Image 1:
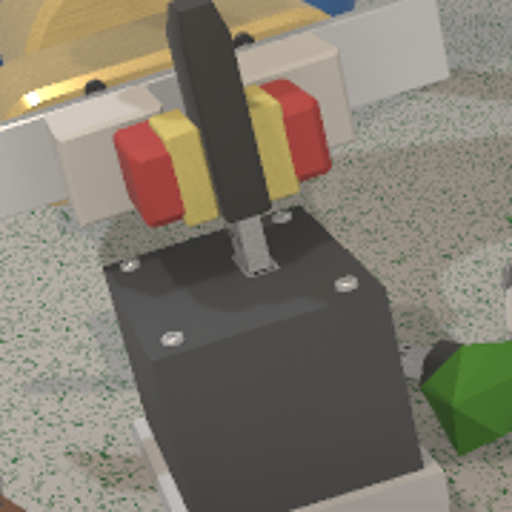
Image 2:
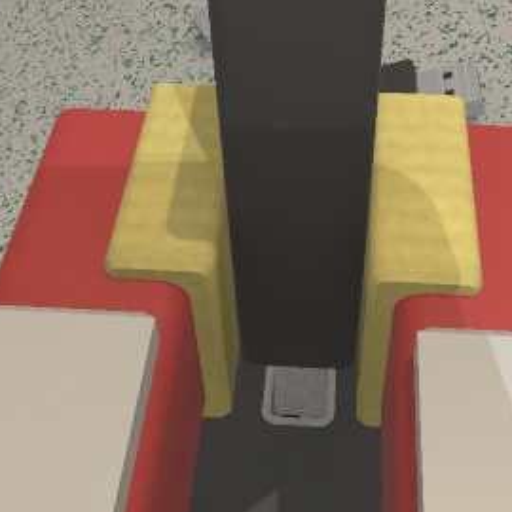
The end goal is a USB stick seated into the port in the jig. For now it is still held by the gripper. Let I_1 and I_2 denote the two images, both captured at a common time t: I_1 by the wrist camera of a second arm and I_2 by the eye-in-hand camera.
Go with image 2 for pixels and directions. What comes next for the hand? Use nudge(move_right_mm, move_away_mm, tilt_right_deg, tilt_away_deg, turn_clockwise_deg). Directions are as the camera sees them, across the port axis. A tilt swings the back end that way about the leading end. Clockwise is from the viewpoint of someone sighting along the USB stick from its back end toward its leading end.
nudge(-0.2, 0.2, 0, 0, 0)
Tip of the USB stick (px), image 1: [253, 261]
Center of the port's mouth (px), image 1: [255, 262]
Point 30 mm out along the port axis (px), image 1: [220, 120]
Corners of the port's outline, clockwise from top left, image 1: [234, 256], [259, 248], [276, 268], [250, 276]
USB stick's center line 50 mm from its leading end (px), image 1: [193, 19]
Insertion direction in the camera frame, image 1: [0.28, 0.89, 0.37]
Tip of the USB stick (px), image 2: [303, 359]
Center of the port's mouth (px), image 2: [302, 358]
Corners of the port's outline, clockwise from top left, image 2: [280, 302], [331, 305], [325, 419], [269, 416]
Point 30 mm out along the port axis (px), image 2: [301, 131]
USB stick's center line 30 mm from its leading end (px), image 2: [304, 131]
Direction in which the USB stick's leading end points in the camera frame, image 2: [0.00, 0.70, 0.72]
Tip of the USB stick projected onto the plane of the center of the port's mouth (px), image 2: [303, 360]
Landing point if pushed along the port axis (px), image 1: [253, 262]
